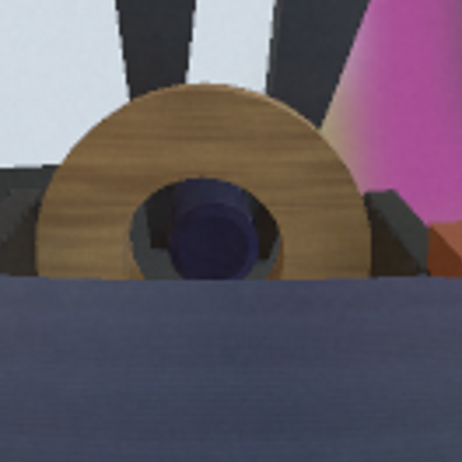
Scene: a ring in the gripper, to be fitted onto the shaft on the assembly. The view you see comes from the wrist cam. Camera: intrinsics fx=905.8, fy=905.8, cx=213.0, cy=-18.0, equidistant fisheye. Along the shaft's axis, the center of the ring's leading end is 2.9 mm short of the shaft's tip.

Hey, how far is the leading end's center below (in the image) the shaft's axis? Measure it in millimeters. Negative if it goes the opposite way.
-2.8
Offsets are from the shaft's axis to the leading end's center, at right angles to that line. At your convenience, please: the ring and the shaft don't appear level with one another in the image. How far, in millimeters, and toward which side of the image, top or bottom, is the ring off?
Toward the top, 2.8 mm
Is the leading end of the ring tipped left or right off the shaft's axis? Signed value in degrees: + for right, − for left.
3
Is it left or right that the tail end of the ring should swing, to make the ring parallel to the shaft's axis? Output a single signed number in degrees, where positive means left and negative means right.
-3
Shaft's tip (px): (214, 249)
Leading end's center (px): (204, 237)
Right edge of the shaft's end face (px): (248, 249)
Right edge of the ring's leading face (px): (360, 236)
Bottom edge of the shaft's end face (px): (214, 282)
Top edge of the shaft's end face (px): (214, 215)
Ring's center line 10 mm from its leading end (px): (203, 253)
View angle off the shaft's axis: 14°
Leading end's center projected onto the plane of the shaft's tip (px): (204, 233)
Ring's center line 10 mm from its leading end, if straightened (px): (206, 251)
